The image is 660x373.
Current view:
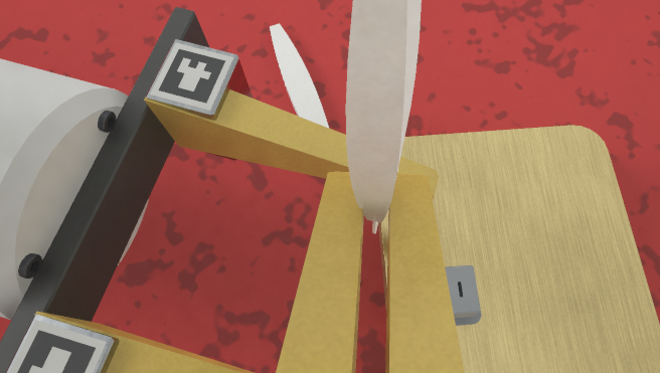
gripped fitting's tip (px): (376, 223)
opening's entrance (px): (460, 289)
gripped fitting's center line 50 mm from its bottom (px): (382, 87)
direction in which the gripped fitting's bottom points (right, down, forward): [0.01, 0.41, 0.91]
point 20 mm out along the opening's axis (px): (473, 274)
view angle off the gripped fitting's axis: 17°
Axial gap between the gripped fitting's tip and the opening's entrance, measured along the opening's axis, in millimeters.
Unclear from nearly end-on: about 35 to 51 mm. A side view would help.
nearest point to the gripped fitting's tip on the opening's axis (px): (501, 245)
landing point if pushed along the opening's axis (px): (373, 273)
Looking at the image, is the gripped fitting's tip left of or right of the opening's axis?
left
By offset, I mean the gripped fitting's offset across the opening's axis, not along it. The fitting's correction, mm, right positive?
23.8 mm
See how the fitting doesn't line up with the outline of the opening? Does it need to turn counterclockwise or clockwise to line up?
counterclockwise
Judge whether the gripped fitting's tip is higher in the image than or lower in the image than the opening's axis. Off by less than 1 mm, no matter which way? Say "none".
higher
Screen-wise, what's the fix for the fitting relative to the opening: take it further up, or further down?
Take it further down on the screen.
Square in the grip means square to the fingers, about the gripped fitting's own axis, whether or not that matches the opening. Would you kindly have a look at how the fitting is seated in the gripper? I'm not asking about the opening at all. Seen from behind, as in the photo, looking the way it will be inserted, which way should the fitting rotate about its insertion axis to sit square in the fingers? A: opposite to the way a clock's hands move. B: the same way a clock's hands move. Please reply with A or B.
A
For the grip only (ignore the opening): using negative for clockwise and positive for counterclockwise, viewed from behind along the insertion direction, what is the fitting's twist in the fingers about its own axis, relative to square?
-10°
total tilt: 0°
